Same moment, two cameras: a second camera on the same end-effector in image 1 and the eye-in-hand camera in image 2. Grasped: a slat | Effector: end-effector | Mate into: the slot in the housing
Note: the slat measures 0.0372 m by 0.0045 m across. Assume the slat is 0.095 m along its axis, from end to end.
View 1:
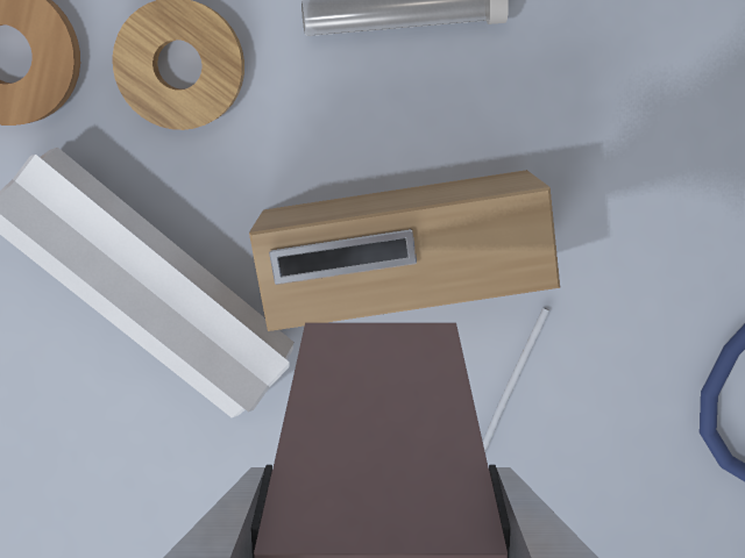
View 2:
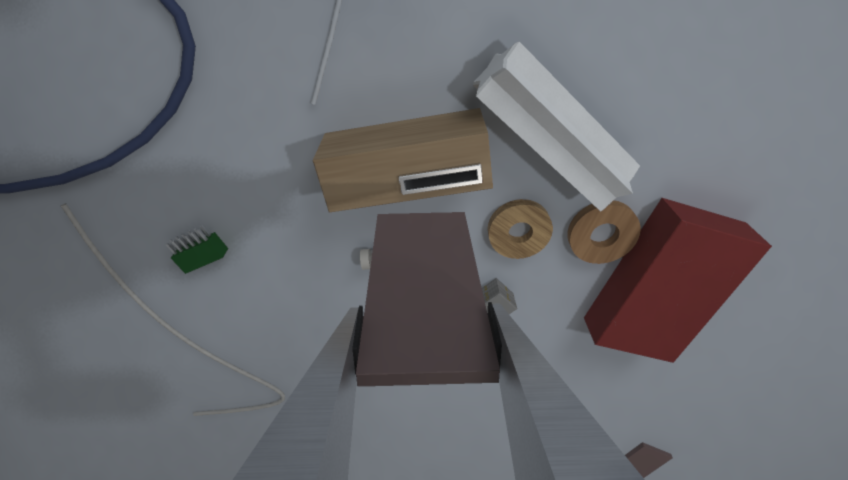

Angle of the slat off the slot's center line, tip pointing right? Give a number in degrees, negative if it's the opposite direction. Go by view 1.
1.0
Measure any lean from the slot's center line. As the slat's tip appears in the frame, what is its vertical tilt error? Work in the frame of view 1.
Tip tilted up
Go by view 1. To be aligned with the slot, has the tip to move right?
No
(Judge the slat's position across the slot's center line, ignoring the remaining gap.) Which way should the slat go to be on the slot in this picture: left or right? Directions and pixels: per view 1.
left
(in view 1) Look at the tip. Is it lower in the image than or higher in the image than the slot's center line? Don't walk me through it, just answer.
Lower
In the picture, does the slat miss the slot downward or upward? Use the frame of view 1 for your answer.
It misses downward in the picture.
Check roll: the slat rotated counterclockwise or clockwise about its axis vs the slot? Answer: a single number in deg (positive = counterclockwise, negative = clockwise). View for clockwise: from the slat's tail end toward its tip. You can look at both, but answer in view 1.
-8.5
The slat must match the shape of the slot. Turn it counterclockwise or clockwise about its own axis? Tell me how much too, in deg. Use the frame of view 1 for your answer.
8.5° counterclockwise
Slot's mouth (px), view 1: [343, 257]
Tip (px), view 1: [380, 331]
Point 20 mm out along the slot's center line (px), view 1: [341, 273]
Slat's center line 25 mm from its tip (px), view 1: [380, 372]
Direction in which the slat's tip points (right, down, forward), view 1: [0.00, -0.32, 0.95]
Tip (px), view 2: [421, 217]
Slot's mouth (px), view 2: [440, 180]
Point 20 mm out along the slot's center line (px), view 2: [442, 198]
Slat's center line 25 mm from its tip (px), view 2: [422, 246]
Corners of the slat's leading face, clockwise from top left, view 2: [377, 213], [464, 211], [464, 221], [378, 223]
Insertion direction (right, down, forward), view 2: [-0.01, -0.56, 0.83]
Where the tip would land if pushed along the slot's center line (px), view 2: [421, 168]
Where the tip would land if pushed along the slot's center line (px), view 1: [377, 280]
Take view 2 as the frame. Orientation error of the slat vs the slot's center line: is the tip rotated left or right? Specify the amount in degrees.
1.2° left
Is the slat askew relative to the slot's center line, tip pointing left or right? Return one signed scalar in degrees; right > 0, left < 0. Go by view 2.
-1.2
